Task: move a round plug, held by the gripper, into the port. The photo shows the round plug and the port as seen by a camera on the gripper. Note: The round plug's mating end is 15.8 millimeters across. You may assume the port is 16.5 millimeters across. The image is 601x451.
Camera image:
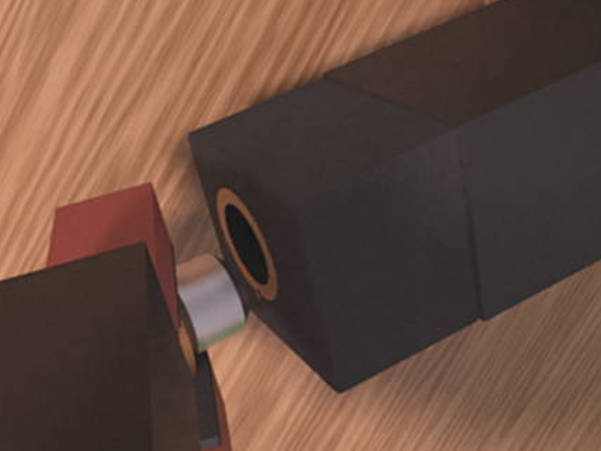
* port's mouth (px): [246, 244]
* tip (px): [234, 288]
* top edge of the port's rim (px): [227, 204]
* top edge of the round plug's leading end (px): [222, 260]
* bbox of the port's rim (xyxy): [224, 203, 269, 285]
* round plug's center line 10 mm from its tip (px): [186, 310]
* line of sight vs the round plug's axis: 73 deg
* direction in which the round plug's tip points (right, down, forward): [0.87, -0.39, 0.30]
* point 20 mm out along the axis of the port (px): [147, 290]
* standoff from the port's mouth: 5.1 mm
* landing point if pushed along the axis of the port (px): [259, 276]
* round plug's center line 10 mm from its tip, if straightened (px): [186, 311]

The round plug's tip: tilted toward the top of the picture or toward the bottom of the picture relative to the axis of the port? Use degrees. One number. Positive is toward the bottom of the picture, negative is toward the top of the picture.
1

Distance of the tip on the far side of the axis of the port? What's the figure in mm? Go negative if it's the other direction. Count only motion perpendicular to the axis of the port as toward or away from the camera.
1.3

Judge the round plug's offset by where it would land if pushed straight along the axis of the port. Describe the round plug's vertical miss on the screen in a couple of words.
Too far down

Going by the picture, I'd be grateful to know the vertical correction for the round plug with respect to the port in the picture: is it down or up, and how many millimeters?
Up, 6.3 mm

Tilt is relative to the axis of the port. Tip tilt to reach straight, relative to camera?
2° toward the camera.

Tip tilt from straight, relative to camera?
2° away from the camera.
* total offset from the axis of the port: 6.4 mm
